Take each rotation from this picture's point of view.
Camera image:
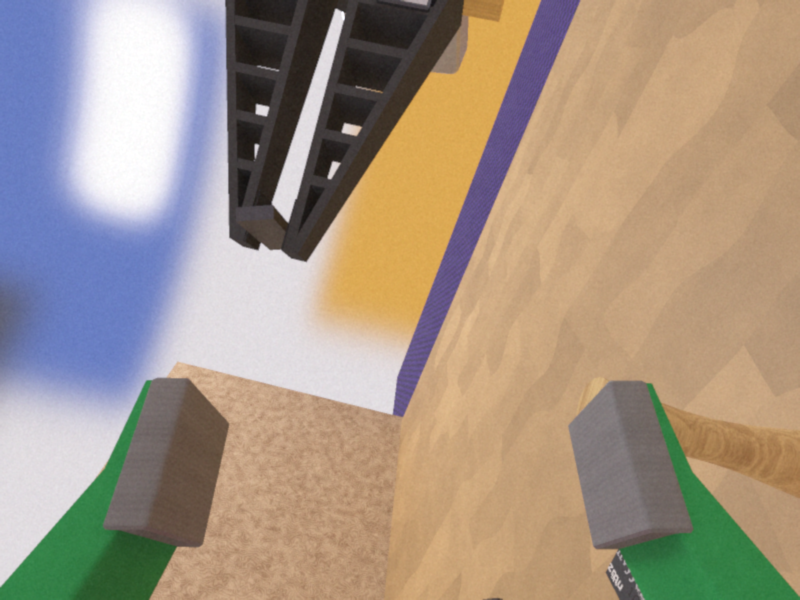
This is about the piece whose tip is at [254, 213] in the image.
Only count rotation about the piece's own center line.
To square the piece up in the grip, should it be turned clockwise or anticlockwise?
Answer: Clockwise
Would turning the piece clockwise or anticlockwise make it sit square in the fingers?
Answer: Clockwise
